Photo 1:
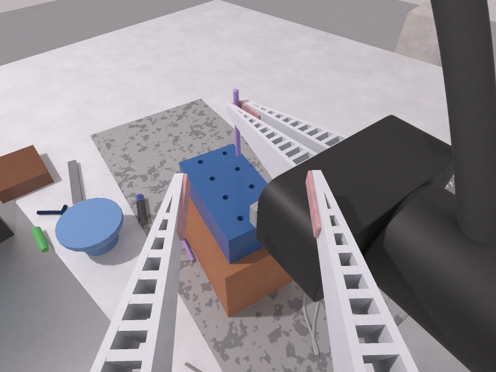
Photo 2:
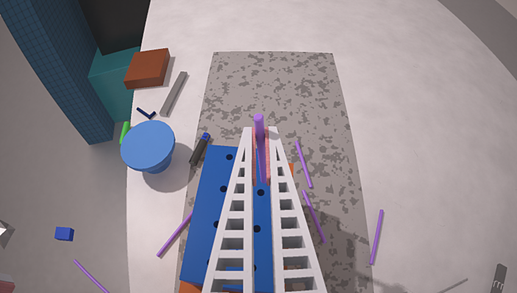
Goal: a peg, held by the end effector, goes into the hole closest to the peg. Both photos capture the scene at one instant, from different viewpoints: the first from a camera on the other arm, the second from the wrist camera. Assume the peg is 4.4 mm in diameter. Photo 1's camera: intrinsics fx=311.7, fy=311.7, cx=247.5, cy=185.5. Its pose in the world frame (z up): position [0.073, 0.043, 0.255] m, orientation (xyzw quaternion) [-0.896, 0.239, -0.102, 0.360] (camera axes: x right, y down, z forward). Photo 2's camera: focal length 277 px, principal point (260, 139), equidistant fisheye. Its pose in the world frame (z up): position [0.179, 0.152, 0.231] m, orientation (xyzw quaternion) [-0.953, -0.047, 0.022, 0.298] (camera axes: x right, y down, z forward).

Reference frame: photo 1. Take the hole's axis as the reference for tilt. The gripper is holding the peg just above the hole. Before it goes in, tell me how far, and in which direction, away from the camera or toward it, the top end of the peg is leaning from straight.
2 degrees, toward the camera
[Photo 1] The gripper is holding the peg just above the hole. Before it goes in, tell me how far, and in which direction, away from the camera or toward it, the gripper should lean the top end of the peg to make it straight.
2 degrees, away from the camera
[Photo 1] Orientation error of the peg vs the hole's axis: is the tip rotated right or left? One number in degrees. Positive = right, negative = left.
1
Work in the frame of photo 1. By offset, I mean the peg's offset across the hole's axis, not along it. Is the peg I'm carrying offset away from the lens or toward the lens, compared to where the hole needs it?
It's offset away from the lens.
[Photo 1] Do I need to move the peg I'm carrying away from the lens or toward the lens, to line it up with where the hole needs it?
I need to move it toward the lens.
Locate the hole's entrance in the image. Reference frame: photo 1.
(237, 168)
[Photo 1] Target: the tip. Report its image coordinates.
(238, 154)
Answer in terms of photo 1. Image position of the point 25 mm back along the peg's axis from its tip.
(237, 132)
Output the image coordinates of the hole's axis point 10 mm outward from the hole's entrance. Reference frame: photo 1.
(237, 160)
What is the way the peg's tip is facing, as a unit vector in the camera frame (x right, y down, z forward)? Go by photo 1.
[0.01, 0.67, 0.74]
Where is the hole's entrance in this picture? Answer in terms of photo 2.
(260, 192)
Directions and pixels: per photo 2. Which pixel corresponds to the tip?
(264, 180)
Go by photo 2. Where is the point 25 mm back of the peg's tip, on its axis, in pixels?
(262, 161)
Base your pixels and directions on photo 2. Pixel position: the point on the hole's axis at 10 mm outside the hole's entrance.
(260, 186)
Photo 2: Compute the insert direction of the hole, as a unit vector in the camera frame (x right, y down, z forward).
[0.01, 0.57, 0.82]
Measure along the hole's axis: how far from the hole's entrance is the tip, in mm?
14.2 mm
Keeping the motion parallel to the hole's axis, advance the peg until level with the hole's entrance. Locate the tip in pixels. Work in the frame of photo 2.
(264, 190)
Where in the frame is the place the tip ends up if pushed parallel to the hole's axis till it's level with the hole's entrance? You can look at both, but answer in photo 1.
(238, 166)
